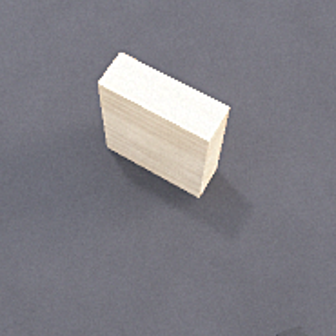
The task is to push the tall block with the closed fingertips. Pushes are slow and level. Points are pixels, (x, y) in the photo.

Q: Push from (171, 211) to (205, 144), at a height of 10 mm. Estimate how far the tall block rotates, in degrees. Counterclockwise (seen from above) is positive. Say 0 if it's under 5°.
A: 48
